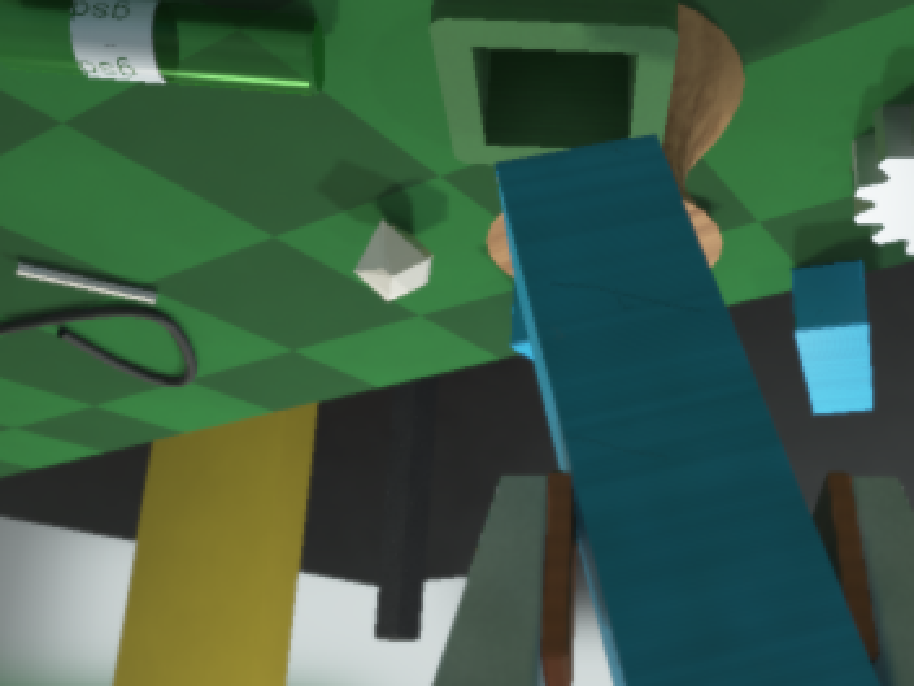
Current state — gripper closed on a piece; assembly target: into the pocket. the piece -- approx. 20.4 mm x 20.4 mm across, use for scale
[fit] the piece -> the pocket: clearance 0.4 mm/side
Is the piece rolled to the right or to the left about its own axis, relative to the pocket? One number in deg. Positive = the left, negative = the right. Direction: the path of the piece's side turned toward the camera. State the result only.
2
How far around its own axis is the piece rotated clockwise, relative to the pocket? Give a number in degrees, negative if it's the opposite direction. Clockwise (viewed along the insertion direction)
-2
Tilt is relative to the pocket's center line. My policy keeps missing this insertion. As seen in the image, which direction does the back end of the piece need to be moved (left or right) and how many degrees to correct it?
Left, 13 degrees
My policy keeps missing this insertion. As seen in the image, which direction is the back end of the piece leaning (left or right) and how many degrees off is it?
Right, 13 degrees
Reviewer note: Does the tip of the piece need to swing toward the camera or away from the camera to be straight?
The tip needs to swing 17° toward the camera.
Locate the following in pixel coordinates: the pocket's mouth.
[556, 102]
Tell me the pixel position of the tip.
[579, 205]
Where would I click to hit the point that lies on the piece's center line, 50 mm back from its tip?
[682, 531]
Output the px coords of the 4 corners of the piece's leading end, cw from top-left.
[500, 162], [648, 135], [648, 243], [517, 268]
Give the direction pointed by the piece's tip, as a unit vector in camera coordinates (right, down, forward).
[-0.24, -0.80, 0.55]
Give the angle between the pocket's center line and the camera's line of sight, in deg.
53°
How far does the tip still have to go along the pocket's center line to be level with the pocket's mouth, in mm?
16.4 mm
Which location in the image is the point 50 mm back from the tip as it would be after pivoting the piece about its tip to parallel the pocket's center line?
[572, 584]
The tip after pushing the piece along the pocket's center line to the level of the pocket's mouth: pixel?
[581, 101]
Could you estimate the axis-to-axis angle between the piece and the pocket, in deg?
21°
